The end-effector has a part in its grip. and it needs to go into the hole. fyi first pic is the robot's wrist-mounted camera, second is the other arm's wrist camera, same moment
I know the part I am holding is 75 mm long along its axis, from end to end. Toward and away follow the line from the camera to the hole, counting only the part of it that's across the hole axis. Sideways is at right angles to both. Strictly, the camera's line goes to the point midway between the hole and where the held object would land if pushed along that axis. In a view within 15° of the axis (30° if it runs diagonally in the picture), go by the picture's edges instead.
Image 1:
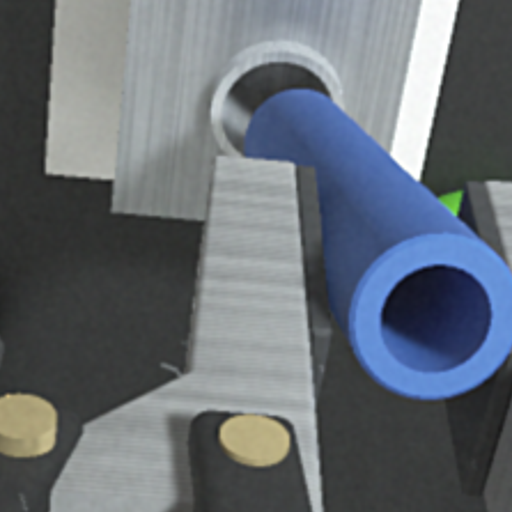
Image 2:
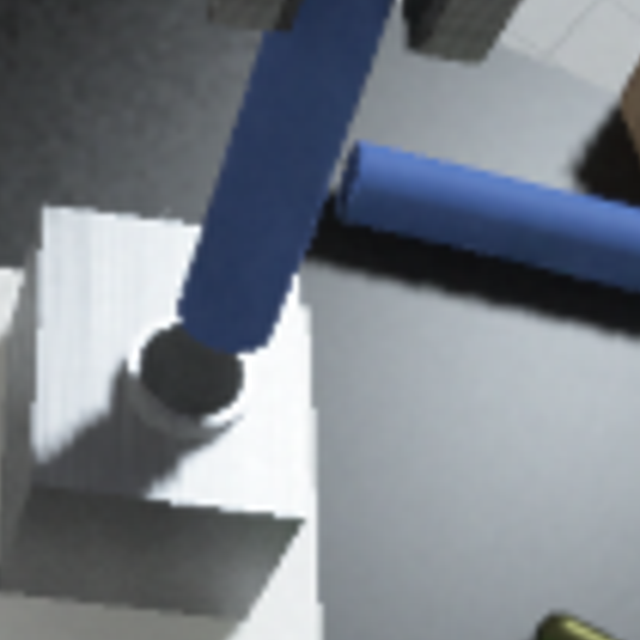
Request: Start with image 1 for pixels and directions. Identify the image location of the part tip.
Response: x=297, y=143
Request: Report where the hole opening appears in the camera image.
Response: x=277, y=114
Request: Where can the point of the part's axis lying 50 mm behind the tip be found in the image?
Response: x=374, y=241
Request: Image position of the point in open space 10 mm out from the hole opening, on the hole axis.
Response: x=281, y=150
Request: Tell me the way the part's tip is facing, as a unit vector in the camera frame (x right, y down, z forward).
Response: [-0.03, -0.34, 0.94]
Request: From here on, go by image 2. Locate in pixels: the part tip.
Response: x=225, y=319
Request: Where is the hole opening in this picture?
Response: x=192, y=369
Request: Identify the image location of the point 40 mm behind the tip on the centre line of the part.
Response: x=319, y=45
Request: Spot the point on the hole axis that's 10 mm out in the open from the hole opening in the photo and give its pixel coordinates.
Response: x=211, y=325
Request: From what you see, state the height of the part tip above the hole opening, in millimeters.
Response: 10 mm
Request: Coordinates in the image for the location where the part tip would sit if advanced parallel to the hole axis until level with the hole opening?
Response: x=206, y=363
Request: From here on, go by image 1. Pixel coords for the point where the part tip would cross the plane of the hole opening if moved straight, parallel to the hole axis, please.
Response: x=293, y=107
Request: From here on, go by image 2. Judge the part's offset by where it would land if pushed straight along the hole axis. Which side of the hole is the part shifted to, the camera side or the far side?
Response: The far side, 2 mm.
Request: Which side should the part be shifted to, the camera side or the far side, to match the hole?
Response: The camera side, 2 mm.
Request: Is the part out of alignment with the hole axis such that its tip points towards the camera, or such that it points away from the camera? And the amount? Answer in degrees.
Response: towards, 16°
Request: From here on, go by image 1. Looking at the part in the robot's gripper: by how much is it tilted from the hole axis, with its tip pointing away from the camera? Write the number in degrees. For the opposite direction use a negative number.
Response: 15
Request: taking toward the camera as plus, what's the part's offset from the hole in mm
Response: +1 mm
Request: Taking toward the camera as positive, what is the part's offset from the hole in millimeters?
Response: 1 mm
